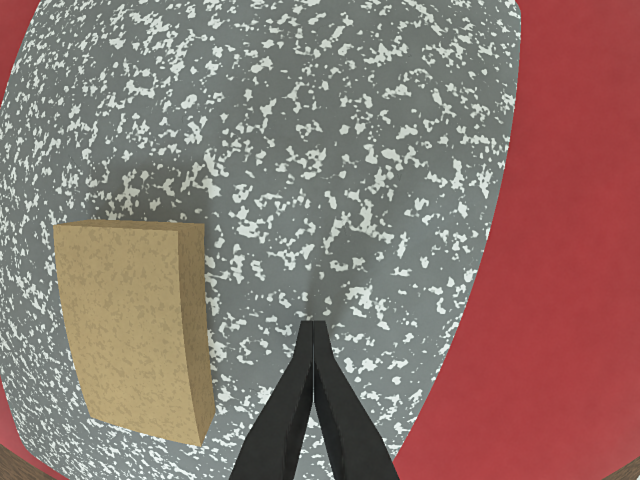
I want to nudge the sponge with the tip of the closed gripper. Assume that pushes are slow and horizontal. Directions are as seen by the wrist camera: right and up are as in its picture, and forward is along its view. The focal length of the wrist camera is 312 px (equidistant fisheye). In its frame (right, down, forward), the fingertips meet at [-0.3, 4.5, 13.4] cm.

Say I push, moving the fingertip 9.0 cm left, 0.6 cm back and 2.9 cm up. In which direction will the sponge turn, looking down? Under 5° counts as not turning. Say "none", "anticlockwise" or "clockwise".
anticlockwise

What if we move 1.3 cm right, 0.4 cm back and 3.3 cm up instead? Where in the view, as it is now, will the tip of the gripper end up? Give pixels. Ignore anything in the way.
[343, 270]

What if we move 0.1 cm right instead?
[314, 341]

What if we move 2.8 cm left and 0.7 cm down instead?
[251, 353]
